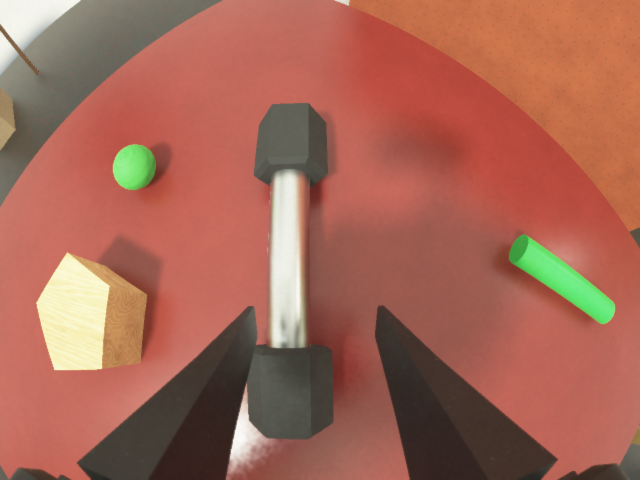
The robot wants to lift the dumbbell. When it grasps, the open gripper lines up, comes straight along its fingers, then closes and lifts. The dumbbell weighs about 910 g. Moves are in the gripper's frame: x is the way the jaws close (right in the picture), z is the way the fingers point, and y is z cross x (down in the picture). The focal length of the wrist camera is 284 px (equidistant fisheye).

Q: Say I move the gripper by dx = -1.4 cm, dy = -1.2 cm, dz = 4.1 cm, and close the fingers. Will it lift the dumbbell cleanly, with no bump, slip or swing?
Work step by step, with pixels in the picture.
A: Open fingertips: (243, 266) and (338, 266)
Their height above the table: 2.1 cm
Way in: clear.
The fingers overlap it by 1.9 cm from their tips.
Width at the pads: 2.3 cm
Once gripped, the pads press on it head-on.
Weight: about 910 g
Center of mass: (288, 256)
The pads can hold that.
Answer: Yes
